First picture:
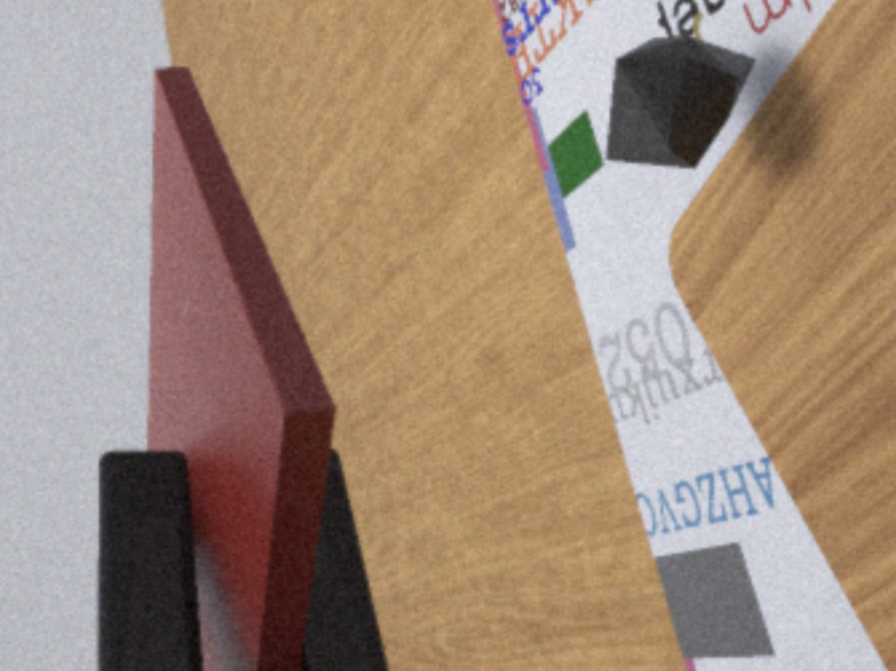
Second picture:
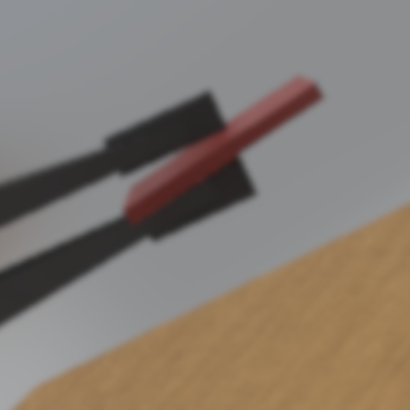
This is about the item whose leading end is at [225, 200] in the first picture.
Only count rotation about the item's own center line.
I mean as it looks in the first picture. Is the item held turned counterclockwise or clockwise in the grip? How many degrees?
Counterclockwise, 8°
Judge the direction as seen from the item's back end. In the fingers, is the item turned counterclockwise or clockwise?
Clockwise
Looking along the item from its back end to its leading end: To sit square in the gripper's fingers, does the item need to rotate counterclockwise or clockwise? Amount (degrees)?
Counterclockwise, 8°
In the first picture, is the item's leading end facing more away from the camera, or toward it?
Toward
